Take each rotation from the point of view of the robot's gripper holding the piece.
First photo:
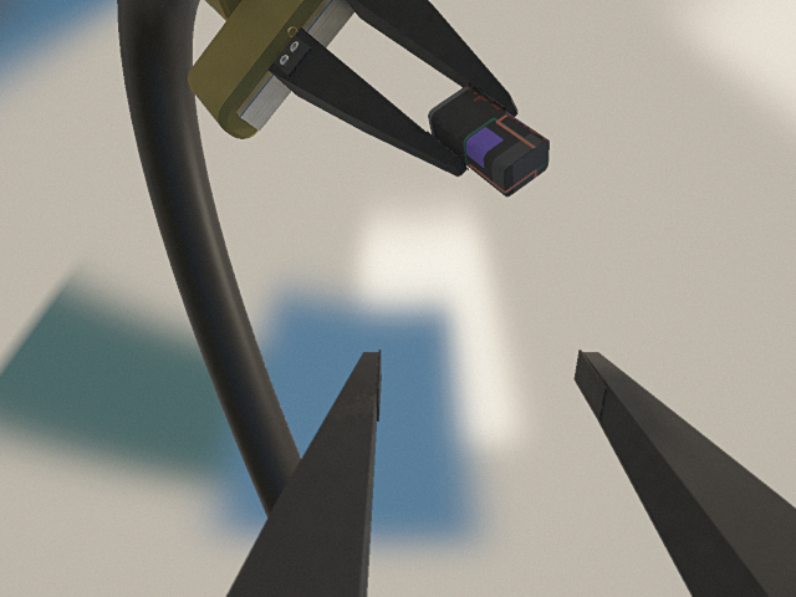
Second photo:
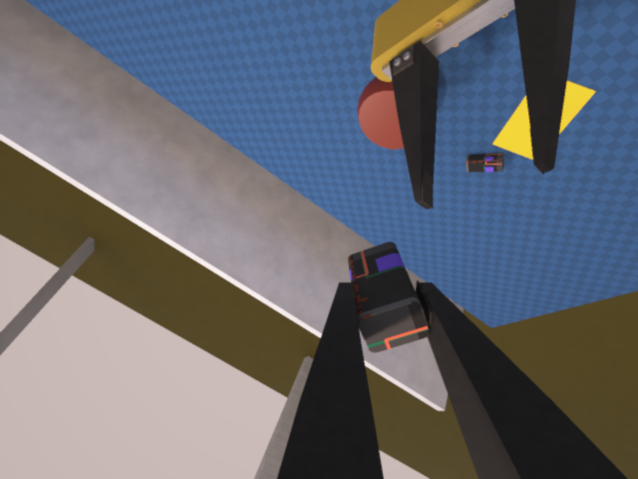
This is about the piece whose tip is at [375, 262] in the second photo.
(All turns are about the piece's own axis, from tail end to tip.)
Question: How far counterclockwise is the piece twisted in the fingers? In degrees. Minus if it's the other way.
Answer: 21
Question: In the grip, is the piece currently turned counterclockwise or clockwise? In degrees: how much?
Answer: Counterclockwise, 21°
